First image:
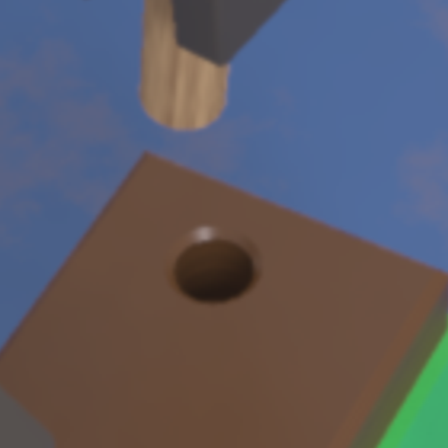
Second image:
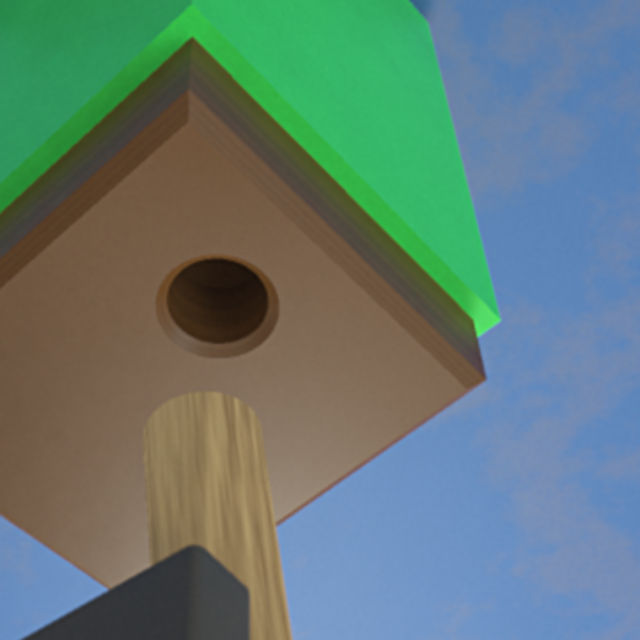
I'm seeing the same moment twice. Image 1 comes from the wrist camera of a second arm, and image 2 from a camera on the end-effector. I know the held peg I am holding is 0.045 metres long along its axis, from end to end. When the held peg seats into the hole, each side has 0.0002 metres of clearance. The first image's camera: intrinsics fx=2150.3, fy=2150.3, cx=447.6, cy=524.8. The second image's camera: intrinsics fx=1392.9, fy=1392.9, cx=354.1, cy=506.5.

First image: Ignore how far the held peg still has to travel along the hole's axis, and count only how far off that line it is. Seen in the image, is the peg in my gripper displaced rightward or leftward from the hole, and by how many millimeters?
Leftward, 2.3 mm

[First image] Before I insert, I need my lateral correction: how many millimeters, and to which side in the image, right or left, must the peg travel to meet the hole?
2.3 mm, right

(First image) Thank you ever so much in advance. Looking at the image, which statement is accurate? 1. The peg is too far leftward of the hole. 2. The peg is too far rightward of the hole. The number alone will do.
1

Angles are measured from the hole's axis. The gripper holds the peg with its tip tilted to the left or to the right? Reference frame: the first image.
The tip is tilted to the left.

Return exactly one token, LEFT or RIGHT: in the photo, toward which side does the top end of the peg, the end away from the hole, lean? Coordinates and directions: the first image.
RIGHT

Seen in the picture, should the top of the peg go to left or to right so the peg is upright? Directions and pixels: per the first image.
left

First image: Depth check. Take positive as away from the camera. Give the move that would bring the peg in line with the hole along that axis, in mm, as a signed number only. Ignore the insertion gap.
-5.1

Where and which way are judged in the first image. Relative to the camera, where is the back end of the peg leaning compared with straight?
Toward the camera
